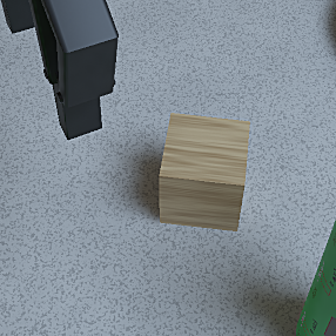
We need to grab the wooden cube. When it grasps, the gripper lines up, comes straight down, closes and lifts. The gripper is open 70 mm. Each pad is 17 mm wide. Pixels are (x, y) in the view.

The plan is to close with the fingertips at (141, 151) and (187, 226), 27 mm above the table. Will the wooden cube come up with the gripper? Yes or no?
No
